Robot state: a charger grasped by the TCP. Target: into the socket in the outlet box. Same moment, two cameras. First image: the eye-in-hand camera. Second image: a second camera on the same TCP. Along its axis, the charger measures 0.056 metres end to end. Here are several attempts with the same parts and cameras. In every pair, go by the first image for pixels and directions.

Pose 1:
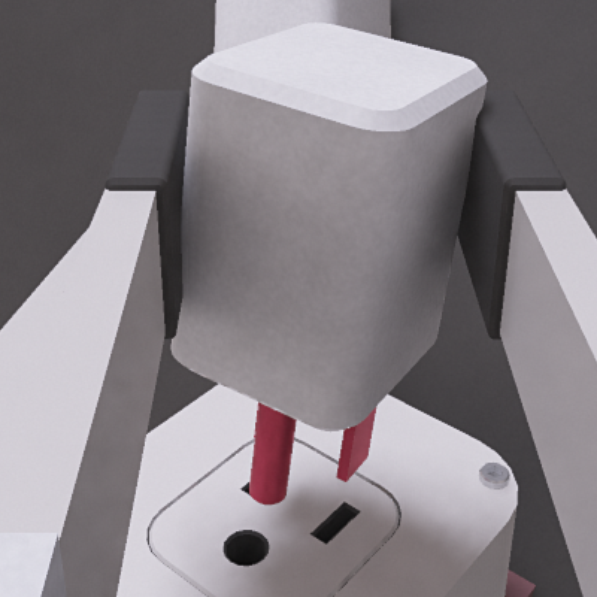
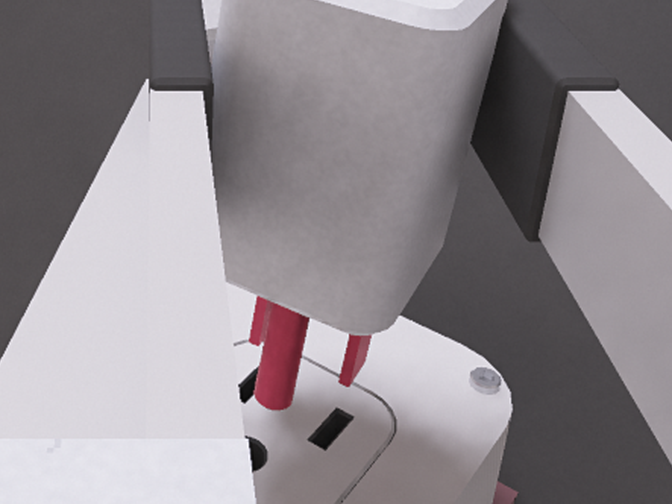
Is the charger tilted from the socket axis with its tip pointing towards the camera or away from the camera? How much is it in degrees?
Towards, 3 degrees
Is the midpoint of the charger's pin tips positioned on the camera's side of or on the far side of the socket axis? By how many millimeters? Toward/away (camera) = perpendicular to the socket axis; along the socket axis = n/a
Camera's side, 1 mm
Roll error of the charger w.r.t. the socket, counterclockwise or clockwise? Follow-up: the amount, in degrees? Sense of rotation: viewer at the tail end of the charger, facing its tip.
Counterclockwise, 9 degrees

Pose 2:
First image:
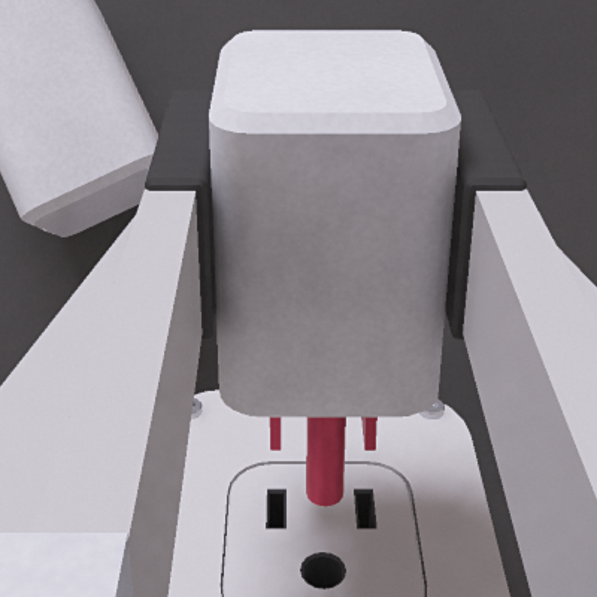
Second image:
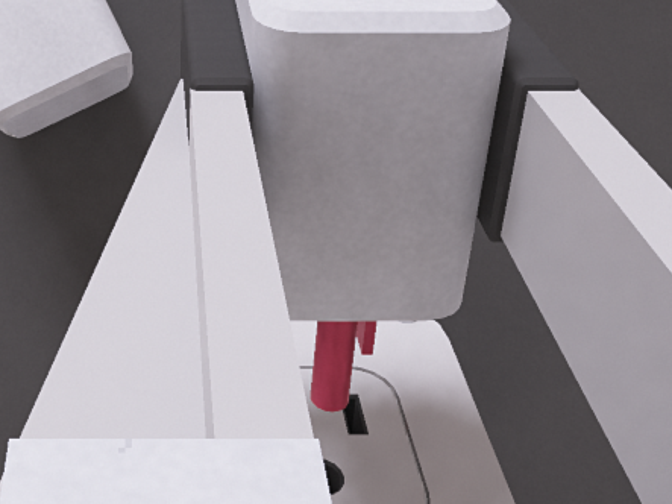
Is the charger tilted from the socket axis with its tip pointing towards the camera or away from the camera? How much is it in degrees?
0 degrees
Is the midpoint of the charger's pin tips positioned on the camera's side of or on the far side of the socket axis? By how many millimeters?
0 mm
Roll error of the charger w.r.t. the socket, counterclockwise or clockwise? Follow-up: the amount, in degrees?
0 degrees

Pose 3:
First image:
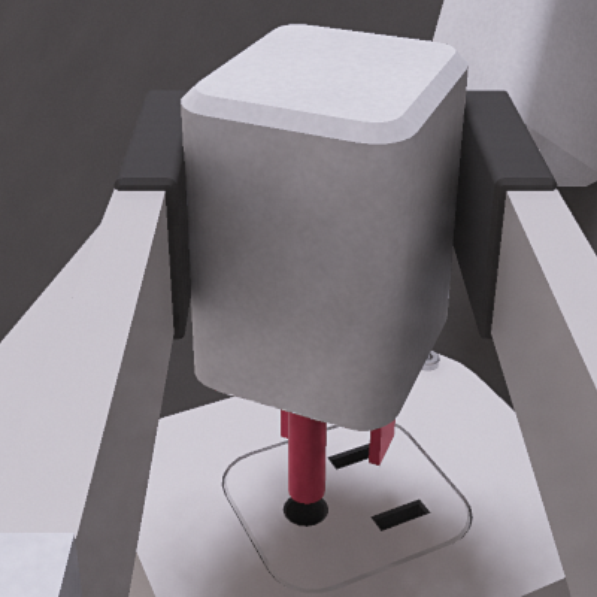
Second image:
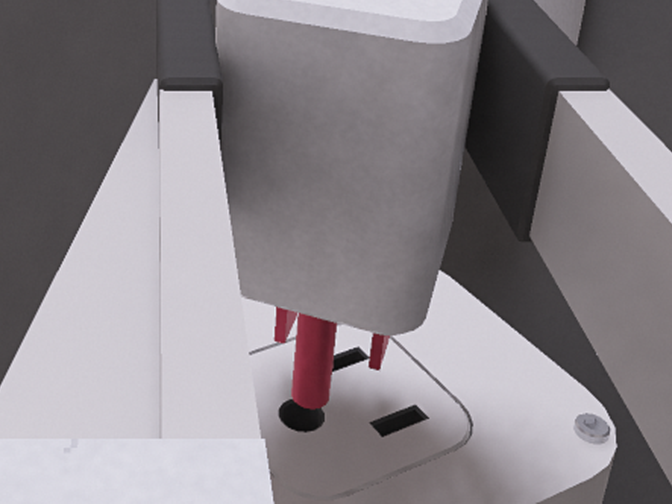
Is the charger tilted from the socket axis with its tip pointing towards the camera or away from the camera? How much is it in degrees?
Away, 1 degree
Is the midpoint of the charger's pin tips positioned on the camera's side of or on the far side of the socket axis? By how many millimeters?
Camera's side, 1 mm
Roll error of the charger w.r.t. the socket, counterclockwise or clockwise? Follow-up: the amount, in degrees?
Counterclockwise, 41 degrees
